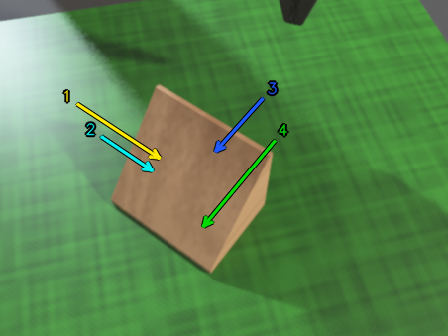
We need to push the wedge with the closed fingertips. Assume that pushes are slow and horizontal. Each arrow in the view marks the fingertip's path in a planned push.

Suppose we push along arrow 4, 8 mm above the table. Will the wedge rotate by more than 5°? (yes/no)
yes
